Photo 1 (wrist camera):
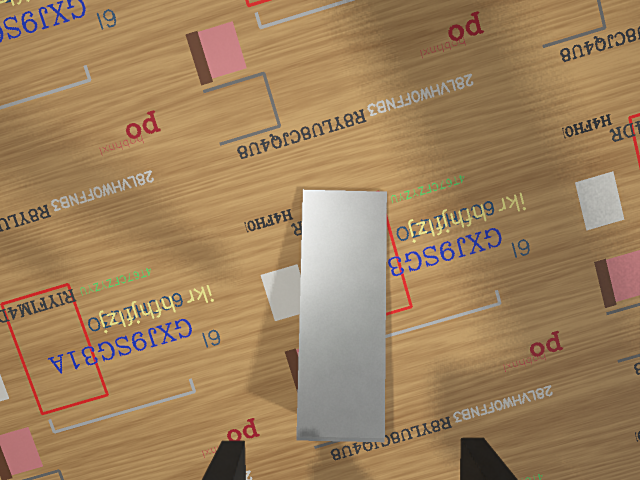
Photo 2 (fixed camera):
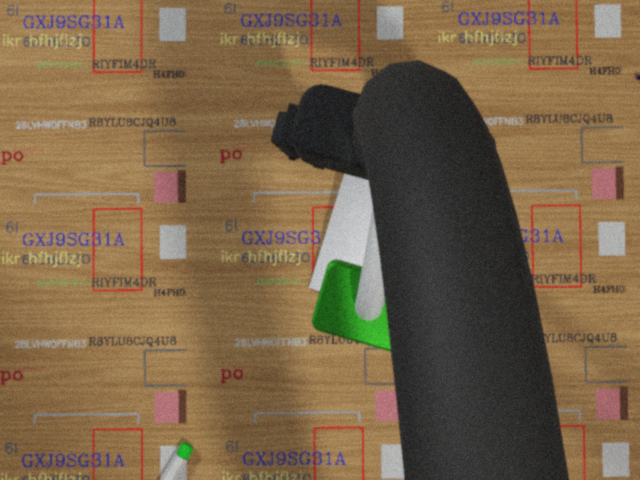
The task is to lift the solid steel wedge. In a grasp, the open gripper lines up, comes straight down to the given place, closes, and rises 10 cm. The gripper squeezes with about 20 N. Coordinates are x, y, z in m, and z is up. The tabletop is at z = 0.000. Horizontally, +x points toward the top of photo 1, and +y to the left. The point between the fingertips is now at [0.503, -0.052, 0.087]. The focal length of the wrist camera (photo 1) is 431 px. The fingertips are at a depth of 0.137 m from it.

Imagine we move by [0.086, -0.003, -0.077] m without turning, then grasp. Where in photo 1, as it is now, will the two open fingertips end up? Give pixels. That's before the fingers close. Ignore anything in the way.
[276, 193] and [418, 192]

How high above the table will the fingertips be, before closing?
0.010 m

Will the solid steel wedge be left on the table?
Yes

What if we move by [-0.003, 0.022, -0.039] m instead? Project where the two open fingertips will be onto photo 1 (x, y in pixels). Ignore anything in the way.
[208, 412] and [374, 410]

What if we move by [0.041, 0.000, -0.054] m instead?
[265, 297] and [422, 295]
